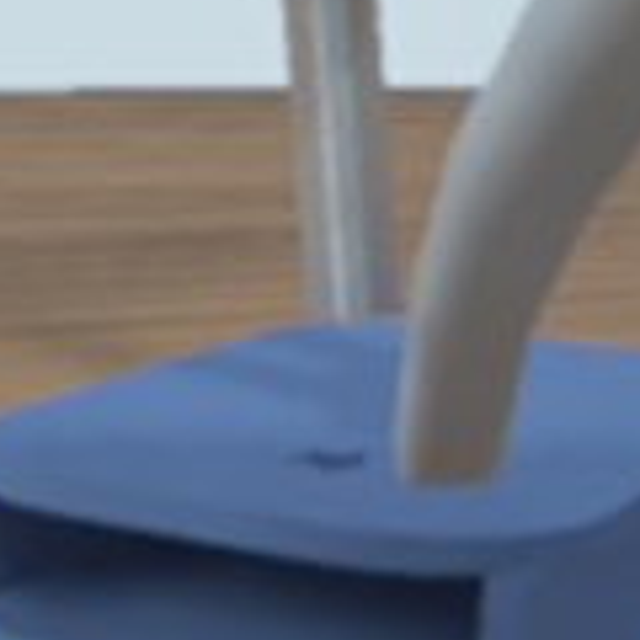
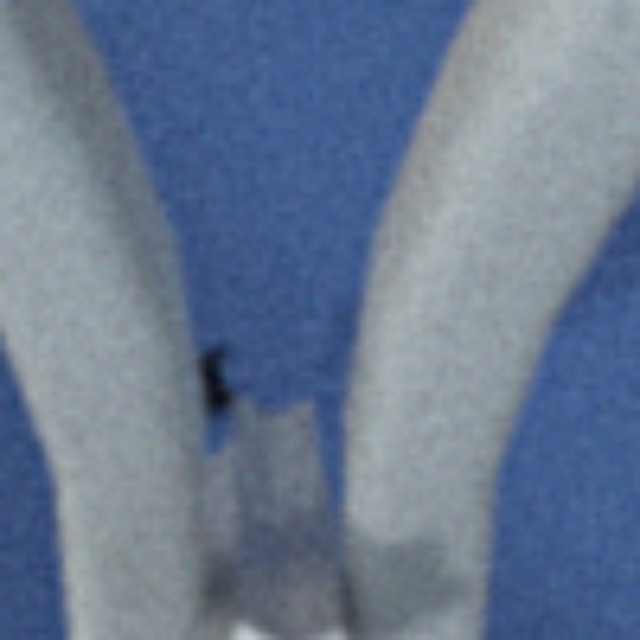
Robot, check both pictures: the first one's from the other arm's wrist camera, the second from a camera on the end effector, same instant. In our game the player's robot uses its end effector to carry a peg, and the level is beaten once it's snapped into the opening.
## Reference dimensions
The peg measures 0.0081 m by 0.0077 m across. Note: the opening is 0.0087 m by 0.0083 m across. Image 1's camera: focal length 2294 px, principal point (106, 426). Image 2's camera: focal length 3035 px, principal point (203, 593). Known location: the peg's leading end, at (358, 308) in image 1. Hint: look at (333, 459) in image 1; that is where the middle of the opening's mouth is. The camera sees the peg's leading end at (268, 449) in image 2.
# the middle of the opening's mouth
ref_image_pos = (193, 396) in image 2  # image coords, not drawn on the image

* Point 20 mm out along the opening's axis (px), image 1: (347, 229)
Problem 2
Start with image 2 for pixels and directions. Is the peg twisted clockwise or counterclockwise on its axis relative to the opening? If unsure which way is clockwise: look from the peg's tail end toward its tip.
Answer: Clockwise
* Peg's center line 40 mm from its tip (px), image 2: (279, 613)
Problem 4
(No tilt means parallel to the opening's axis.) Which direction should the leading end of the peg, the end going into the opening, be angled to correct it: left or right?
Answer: left
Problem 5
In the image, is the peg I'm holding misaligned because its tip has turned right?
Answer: Yes
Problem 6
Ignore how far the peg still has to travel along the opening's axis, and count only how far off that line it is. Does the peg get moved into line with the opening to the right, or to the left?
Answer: left
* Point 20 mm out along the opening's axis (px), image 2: (276, 462)
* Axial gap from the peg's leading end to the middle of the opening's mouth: 13 mm
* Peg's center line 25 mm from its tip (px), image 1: (335, 23)
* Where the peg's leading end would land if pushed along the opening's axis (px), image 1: (348, 458)
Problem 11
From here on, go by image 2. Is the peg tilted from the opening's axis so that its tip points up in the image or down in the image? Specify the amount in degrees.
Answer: Down, 1 degree
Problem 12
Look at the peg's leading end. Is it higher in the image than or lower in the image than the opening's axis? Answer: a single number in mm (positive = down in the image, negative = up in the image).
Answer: 1
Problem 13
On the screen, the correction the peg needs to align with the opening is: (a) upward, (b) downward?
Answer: (a) upward
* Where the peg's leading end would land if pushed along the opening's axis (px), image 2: (214, 406)
